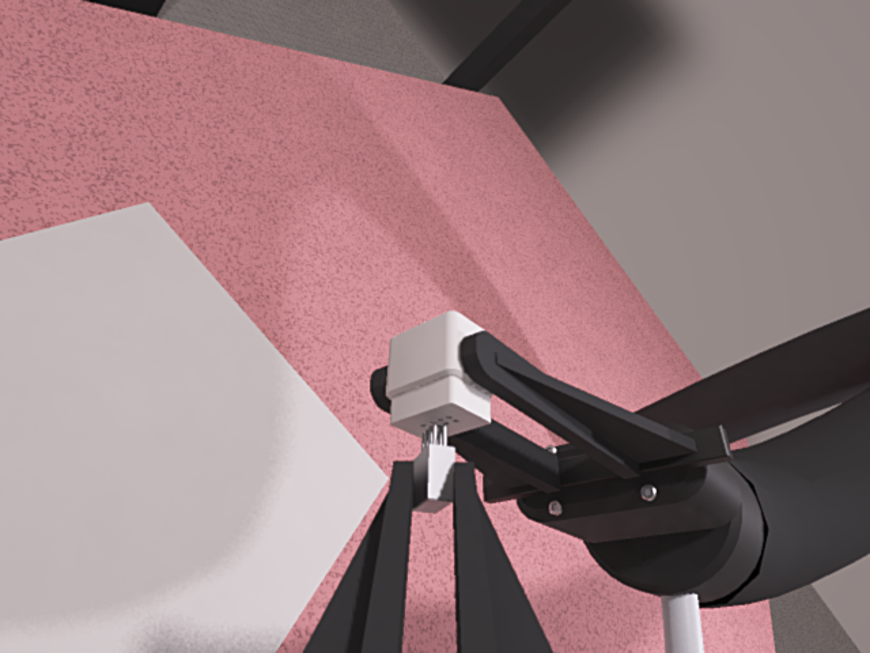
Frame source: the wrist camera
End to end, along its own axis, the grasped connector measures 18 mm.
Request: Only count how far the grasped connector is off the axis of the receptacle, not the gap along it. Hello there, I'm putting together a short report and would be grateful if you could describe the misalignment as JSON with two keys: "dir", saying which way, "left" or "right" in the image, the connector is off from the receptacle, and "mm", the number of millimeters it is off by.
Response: {"dir": "left", "mm": 1.3}
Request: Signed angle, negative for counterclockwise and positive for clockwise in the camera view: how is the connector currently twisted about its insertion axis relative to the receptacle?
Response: -28.0°
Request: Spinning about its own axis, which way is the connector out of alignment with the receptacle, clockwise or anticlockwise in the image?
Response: It's out anticlockwise.
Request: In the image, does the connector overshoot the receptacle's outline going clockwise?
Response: No.
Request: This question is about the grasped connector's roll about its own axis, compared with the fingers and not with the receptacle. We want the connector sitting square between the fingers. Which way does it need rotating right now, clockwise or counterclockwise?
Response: It needs rotating counterclockwise, by 20.3°.
